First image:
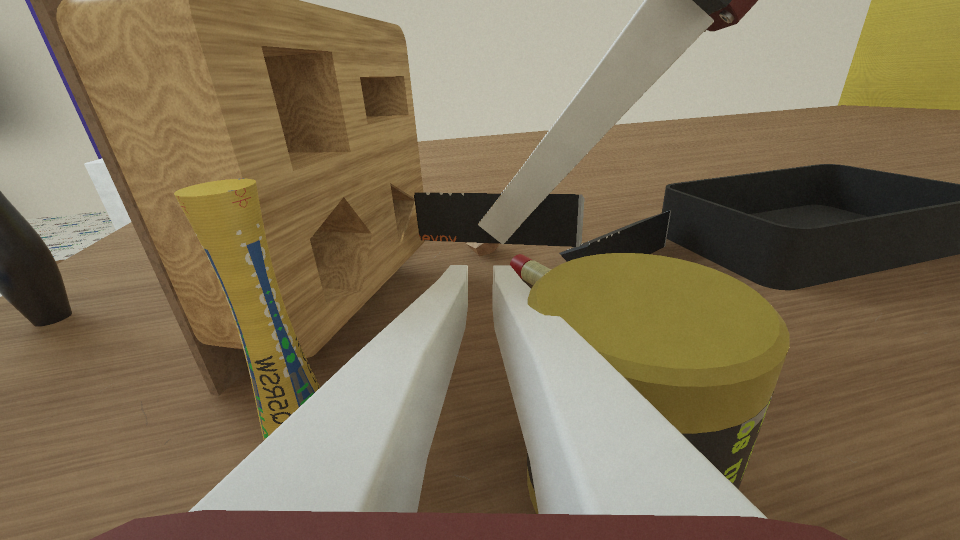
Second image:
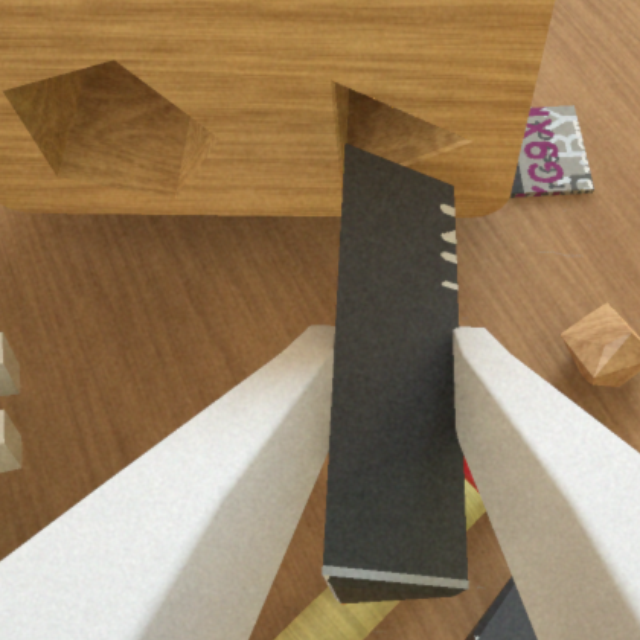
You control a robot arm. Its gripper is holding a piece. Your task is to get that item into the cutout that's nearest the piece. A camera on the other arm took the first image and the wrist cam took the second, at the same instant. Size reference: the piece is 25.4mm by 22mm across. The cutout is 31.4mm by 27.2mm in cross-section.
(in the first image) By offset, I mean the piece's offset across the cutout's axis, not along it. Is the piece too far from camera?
Yes

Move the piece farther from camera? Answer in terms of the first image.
No

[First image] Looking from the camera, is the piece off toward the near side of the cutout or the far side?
Far side

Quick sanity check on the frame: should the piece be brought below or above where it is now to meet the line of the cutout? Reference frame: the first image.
Above

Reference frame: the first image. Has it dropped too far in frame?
Yes

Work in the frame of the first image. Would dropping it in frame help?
No
